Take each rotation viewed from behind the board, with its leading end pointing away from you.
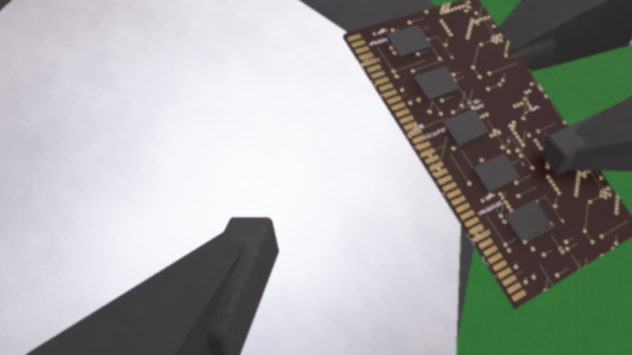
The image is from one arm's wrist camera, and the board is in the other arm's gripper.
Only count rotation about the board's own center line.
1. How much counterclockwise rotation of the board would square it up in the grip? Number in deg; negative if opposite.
-14
